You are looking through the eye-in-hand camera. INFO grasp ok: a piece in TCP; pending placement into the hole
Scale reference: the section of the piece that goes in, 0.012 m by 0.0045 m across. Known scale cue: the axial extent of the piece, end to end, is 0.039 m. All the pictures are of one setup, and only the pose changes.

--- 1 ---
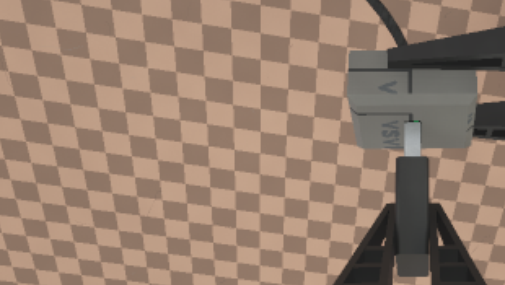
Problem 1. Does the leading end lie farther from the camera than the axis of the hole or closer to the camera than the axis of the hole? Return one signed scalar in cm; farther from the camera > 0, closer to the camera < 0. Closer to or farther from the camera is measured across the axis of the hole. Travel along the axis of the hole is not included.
0.0

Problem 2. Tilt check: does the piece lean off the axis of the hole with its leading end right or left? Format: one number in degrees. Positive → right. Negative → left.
0

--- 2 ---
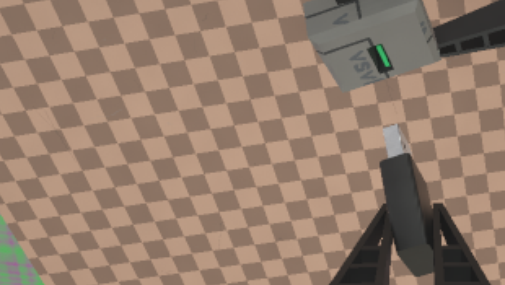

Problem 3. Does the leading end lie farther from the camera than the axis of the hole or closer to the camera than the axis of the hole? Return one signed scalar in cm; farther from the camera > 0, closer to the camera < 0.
0.0

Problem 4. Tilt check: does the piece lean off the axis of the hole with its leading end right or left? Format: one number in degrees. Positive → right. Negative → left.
0

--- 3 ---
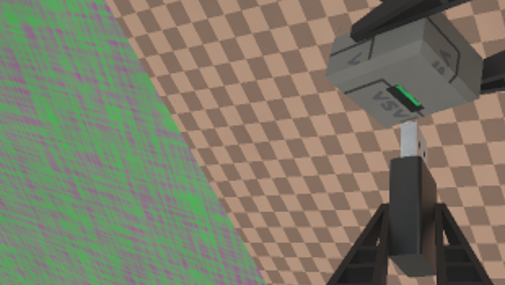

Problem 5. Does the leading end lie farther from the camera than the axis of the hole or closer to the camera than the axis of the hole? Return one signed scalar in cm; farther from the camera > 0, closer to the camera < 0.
0.4

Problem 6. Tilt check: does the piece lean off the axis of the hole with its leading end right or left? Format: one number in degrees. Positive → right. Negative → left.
-8

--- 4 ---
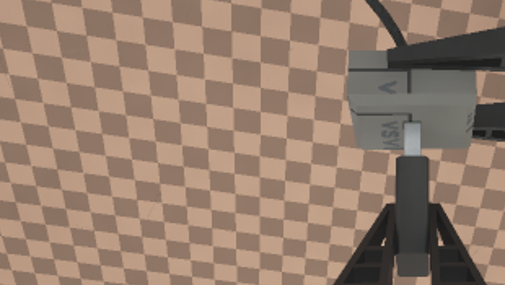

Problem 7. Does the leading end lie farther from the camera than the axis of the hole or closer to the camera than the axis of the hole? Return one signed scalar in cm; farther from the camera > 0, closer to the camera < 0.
0.0

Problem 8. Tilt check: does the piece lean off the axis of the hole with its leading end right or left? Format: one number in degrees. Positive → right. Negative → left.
0

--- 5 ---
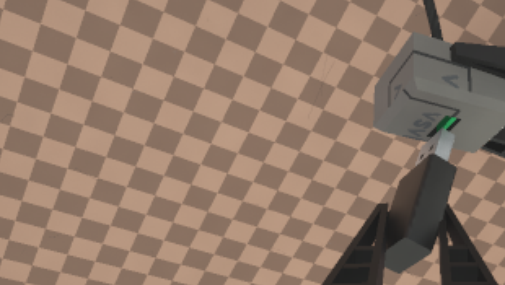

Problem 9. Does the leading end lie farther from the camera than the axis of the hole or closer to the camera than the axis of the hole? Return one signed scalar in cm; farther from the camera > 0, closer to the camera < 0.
0.4

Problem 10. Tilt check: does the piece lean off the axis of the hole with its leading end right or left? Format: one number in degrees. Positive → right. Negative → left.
14

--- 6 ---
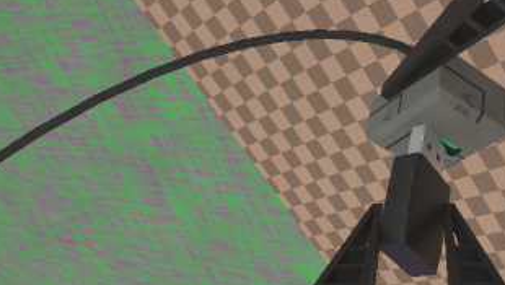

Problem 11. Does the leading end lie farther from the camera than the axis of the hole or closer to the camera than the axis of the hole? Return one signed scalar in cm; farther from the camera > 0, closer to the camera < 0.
-0.4

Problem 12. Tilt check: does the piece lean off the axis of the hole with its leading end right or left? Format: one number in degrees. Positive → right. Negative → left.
2

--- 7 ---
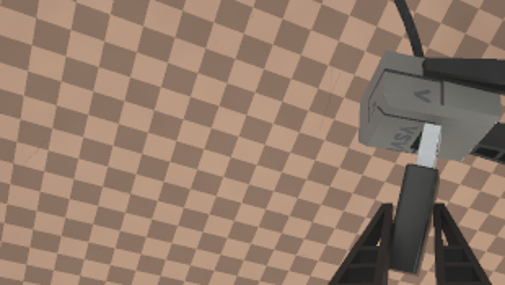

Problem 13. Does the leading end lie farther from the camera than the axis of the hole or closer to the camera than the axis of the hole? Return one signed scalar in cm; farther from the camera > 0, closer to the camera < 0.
-1.1

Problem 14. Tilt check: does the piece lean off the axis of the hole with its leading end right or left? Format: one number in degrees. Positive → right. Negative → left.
12

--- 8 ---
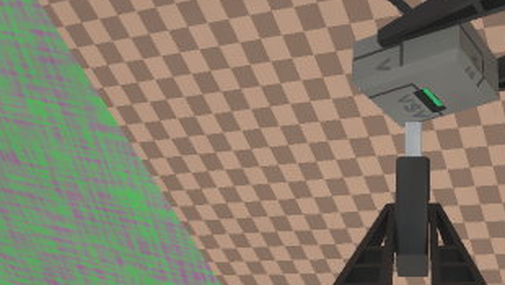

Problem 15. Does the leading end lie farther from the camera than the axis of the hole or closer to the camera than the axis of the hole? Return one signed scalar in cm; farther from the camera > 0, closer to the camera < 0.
-0.2

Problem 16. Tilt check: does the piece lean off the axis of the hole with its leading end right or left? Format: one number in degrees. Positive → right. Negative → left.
0
